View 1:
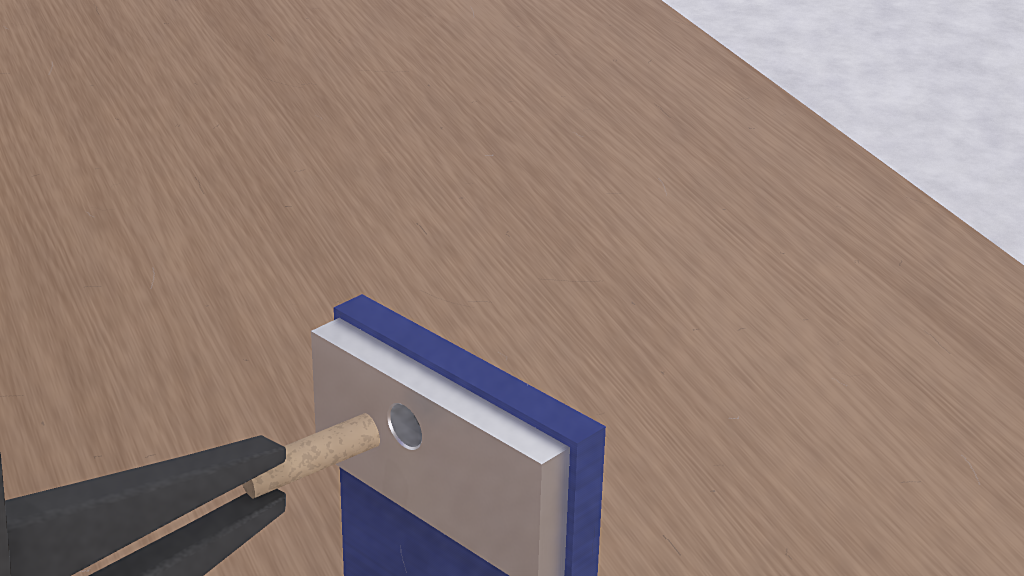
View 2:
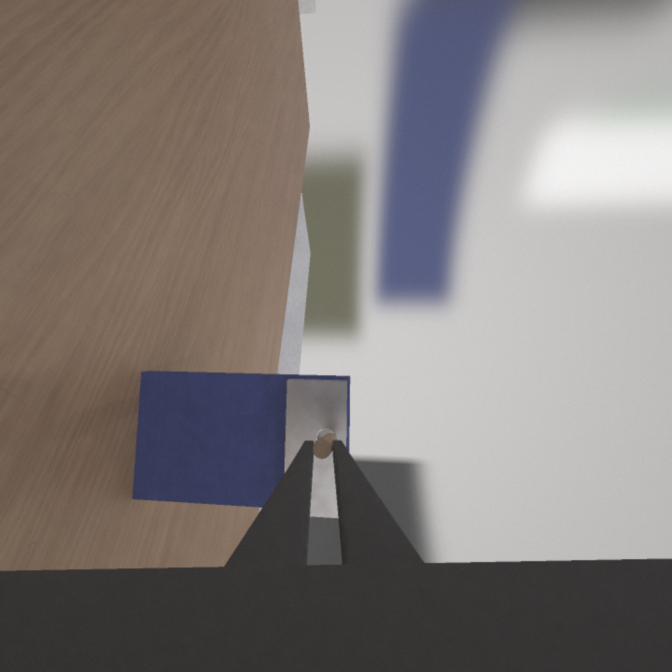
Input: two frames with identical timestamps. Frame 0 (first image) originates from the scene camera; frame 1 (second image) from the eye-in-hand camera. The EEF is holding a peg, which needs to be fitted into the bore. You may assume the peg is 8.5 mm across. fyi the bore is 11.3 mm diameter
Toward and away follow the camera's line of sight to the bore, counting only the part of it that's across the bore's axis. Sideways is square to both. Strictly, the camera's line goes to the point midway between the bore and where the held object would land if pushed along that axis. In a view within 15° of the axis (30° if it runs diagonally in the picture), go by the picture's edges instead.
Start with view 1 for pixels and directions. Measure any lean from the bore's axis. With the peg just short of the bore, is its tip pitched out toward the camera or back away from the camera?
Out toward the camera
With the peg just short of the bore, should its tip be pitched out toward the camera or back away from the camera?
Back away from the camera
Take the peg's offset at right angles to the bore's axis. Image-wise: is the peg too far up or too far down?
Too far up
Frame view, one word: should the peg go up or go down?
down
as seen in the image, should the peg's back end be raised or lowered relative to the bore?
it should be lowered.
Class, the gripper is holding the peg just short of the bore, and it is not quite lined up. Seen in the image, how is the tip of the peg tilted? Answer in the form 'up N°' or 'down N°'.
down 5°
